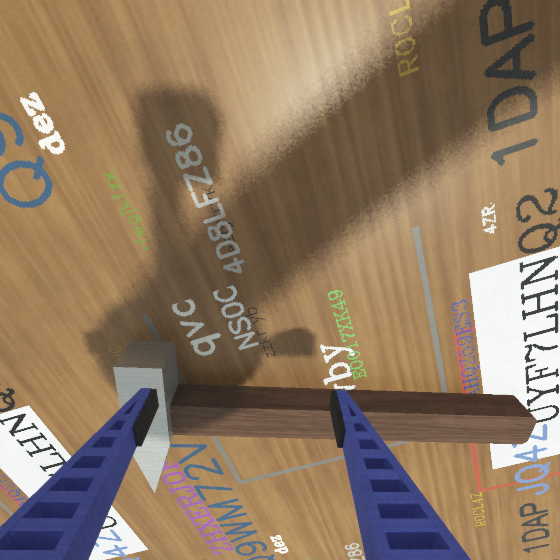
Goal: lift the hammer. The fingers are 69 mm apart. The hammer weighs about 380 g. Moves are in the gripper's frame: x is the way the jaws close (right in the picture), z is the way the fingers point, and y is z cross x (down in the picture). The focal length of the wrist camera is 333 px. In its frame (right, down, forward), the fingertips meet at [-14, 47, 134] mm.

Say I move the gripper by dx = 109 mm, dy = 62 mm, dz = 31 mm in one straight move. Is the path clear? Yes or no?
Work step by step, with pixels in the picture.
Path of the gripper's tip: [244, 397] to [442, 444]
Height above the table: 56 mm to 24 mm
Nothing is in the way.
Answer: Yes

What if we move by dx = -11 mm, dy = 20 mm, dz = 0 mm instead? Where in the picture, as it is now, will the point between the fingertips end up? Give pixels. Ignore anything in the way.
[219, 434]

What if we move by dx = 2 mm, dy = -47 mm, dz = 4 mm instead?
[250, 289]

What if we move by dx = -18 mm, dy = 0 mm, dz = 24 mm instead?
[210, 360]
